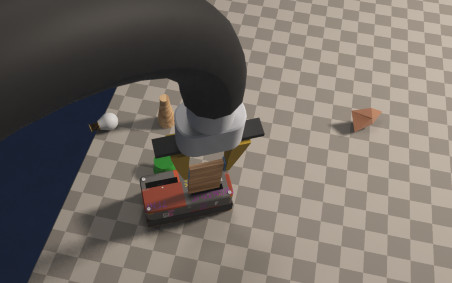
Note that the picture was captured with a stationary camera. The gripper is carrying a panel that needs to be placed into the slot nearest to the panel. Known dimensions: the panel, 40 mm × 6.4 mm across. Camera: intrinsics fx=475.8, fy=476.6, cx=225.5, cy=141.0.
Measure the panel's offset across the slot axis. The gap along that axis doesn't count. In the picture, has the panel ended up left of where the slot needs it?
Yes
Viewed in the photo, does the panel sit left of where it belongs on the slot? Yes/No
Yes
